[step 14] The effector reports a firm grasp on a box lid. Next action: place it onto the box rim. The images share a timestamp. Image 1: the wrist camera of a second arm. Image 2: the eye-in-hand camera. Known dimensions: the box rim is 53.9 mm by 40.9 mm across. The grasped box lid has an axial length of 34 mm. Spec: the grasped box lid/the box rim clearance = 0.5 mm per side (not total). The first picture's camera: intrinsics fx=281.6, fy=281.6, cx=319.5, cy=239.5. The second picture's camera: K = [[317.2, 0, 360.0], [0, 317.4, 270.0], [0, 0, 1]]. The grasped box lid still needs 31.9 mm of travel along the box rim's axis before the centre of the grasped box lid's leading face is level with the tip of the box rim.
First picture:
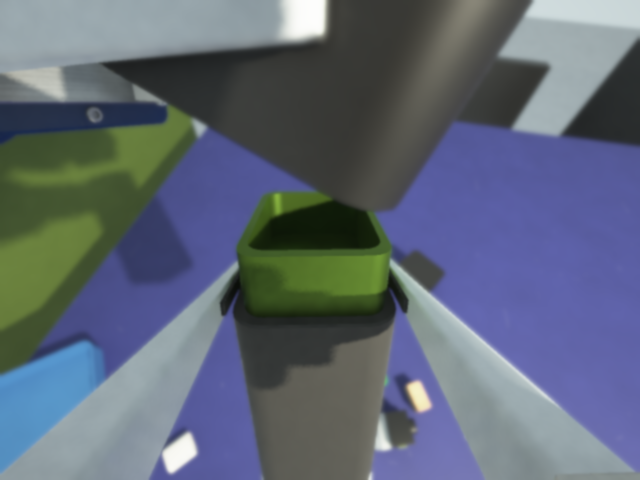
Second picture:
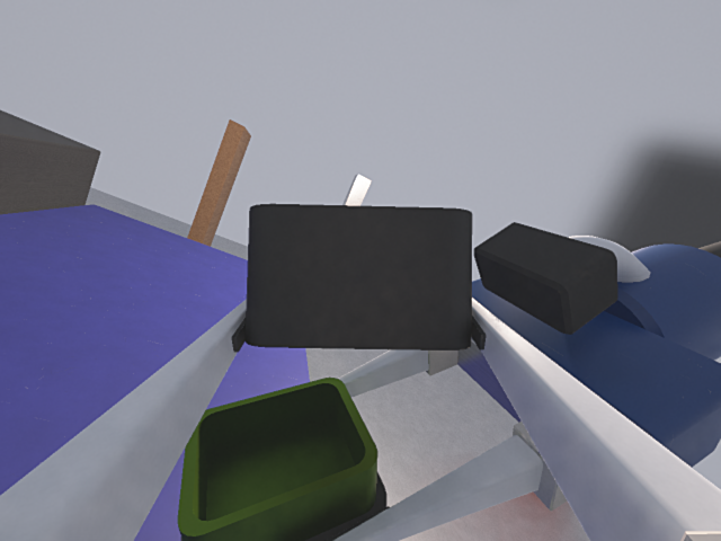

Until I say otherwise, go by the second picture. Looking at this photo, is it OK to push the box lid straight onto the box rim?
Not yet. Swing the box lid's rear end 4° left and 24° towards the camera, pivoting on its leading end. Twist it 22° counterclockwise, as seen from its rear end. Move the box lid 25.7 mm left and 5.5 mm towards the camera. Then guide it straight on.
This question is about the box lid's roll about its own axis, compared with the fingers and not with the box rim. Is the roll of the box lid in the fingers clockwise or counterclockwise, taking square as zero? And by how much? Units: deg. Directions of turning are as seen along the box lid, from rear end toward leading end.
counterclockwise, 1°
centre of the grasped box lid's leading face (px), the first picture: (310, 112)
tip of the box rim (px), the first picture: (313, 215)
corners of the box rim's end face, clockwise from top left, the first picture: (264, 191), (362, 190), (397, 255), (230, 257)
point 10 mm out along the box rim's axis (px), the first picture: (313, 185)
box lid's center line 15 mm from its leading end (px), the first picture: (342, 23)
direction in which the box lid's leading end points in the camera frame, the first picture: [-0.38, 0.74, 0.55]
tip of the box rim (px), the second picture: (279, 436)
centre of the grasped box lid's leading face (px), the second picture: (358, 333)
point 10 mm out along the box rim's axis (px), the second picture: (276, 412)
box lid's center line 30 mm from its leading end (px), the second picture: (360, 235)
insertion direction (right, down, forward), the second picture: [-0.01, 0.93, 0.38]
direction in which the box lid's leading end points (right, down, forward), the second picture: [-0.02, 1.00, -0.04]
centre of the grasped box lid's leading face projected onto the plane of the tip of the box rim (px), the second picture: (357, 413)
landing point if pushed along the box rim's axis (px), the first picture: (312, 255)
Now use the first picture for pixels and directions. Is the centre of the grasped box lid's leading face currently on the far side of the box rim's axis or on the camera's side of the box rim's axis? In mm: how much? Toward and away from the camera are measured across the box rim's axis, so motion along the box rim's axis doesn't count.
camera's side, 26.3 mm
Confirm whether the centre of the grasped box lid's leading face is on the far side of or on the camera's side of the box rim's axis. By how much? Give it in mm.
camera's side, 26.3 mm
